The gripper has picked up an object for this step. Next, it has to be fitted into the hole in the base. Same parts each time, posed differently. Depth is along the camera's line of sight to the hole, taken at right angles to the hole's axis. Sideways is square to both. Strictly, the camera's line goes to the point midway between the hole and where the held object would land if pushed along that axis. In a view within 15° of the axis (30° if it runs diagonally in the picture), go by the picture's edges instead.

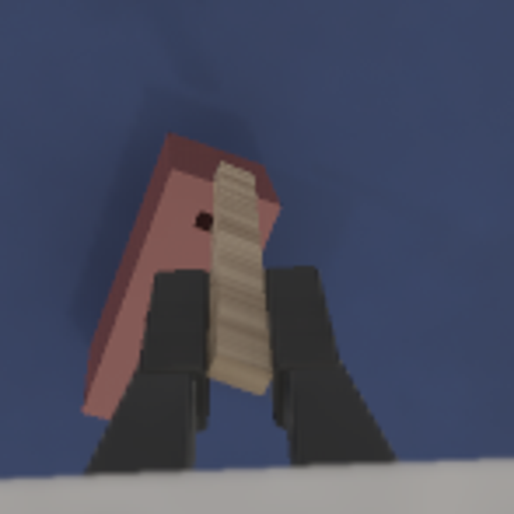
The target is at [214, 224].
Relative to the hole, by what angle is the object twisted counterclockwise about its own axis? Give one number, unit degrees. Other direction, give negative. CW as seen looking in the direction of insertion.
-2

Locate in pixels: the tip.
[234, 175]

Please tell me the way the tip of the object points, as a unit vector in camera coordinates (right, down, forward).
[-0.06, -0.37, 0.93]

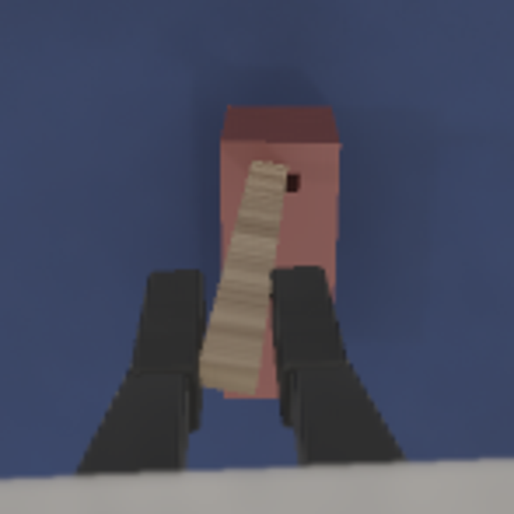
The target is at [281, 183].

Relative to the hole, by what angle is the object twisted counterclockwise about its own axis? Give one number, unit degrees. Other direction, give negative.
-9

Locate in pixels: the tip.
[269, 170]

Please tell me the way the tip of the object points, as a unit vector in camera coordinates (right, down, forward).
[0.04, -0.39, 0.92]

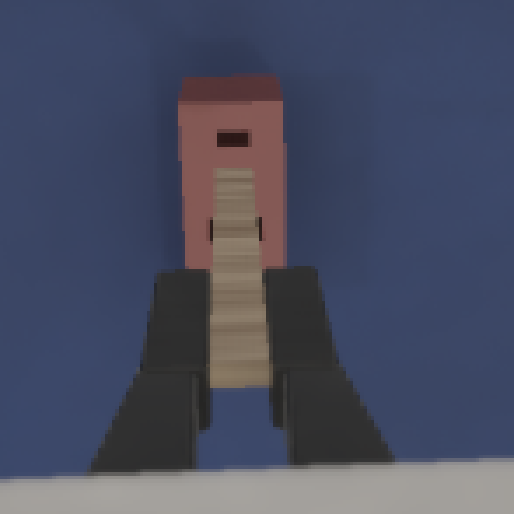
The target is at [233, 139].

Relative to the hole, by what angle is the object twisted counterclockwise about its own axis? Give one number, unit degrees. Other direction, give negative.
0

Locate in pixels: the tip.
[234, 175]

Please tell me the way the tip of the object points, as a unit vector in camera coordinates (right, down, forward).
[-0.06, -0.37, 0.93]

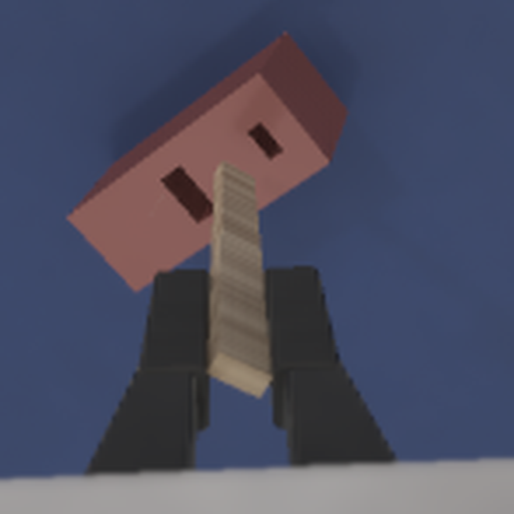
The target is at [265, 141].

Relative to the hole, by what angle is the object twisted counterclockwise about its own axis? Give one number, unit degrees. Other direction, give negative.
+22

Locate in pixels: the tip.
[234, 175]

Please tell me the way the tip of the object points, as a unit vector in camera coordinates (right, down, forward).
[-0.06, -0.37, 0.93]

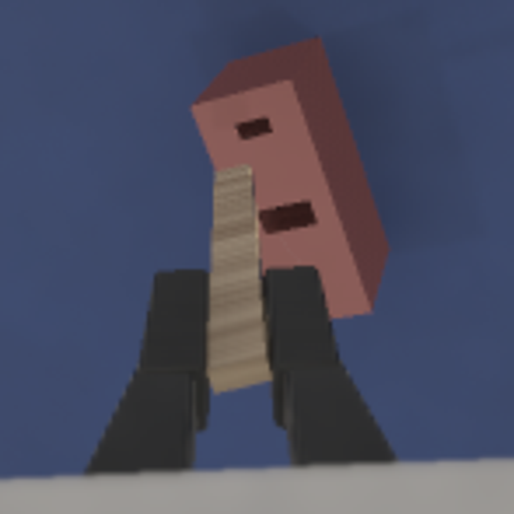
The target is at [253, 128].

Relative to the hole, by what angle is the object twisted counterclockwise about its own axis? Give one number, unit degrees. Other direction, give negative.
-5

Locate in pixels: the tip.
[234, 175]

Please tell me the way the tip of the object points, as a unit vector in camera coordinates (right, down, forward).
[-0.06, -0.37, 0.93]

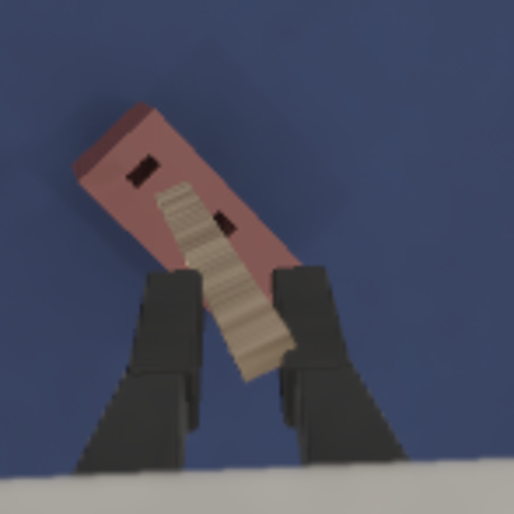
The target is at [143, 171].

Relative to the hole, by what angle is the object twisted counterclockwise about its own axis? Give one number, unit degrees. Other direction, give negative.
-20

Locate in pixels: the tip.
[174, 195]

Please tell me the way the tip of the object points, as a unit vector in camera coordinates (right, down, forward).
[-0.25, -0.29, 0.92]

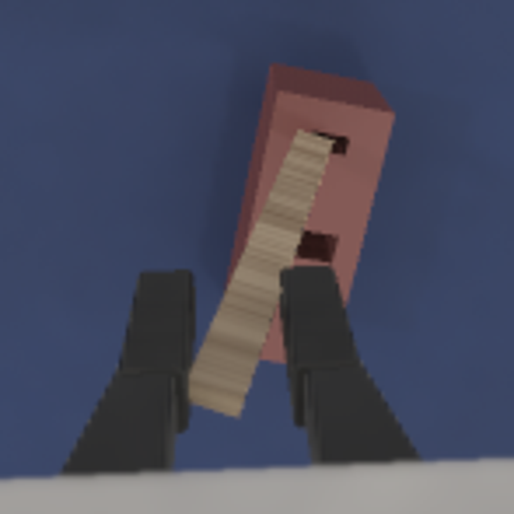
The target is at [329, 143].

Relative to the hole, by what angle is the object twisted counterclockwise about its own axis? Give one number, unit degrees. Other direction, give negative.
-3

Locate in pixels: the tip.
[313, 142]

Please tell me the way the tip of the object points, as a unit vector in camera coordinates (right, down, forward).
[0.18, -0.48, 0.86]

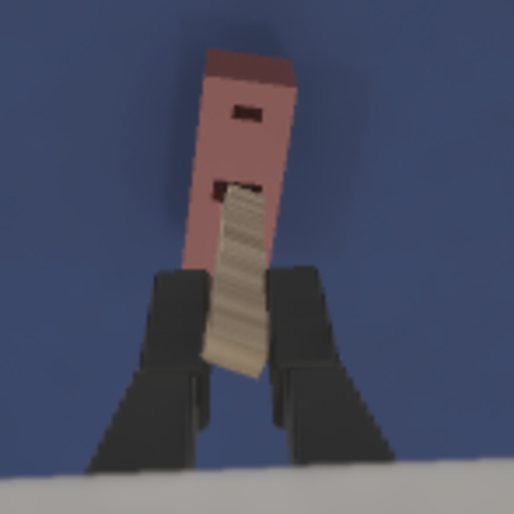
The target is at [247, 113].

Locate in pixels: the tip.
[243, 197]

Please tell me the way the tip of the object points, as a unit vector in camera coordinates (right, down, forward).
[-0.03, -0.29, 0.96]
